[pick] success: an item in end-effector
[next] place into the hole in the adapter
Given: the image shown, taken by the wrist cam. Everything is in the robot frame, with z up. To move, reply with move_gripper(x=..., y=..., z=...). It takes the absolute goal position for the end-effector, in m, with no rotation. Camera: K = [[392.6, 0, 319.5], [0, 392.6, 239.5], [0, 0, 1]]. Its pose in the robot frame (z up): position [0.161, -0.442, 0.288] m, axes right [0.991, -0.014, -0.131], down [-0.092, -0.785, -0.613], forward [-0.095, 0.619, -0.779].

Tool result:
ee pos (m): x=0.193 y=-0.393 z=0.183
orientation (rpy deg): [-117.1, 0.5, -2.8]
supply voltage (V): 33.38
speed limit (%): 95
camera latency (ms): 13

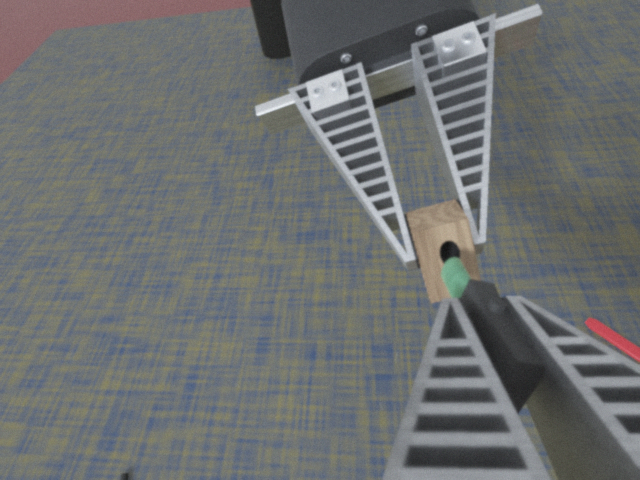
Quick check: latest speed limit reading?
95%
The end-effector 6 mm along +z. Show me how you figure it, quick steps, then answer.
Now at x=0.193 y=-0.393 z=0.183
Move by x=0.000 y=0.000 z=0.006
x: 0.193 + 0.000 = 0.193
y: -0.393 + 0.000 = -0.393
z: 0.183 + 0.006 = 0.189
Answer: move_gripper(x=0.193, y=-0.393, z=0.189)
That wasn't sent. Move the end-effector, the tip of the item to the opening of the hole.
move_gripper(x=0.195, y=-0.383, z=0.178)
